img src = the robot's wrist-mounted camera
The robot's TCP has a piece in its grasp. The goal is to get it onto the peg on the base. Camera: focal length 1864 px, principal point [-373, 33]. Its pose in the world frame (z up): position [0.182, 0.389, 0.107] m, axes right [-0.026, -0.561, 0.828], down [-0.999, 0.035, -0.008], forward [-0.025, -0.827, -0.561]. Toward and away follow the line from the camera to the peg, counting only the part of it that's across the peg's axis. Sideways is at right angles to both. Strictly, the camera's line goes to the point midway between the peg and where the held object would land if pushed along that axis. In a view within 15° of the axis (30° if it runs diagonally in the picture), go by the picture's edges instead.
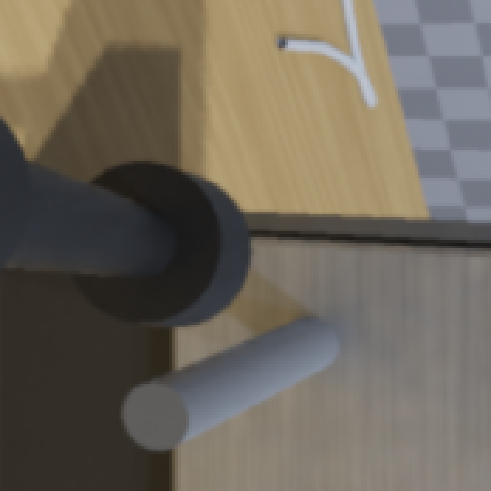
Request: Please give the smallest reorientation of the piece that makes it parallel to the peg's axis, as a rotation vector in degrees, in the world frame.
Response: [2, 0, 9]

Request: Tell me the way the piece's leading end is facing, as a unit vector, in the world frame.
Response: [-0.21, -0.98, 0.03]

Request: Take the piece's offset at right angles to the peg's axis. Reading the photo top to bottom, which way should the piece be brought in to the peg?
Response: Toward the bottom

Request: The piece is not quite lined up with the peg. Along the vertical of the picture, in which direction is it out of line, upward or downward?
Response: Upward

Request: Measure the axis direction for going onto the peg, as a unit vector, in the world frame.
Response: [-0.05, -1.00, 0.00]

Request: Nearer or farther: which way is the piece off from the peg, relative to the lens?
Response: Nearer

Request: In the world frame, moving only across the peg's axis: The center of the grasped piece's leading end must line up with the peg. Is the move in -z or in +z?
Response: -z
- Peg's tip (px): [155, 416]
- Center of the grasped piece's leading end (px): [174, 249]
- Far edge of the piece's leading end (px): [104, 276]
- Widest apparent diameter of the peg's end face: 71 px
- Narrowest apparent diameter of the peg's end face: 63 px
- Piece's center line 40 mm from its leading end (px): [11, 212]
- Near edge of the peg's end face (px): [186, 406]
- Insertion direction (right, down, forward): [0.56, 0.01, 0.83]
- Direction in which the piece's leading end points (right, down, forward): [0.58, 0.17, 0.80]
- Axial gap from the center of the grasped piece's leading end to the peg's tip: 1.3 mm
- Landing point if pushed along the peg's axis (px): [178, 248]
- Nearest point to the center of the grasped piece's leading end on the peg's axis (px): [151, 418]
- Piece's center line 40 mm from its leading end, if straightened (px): [21, 288]
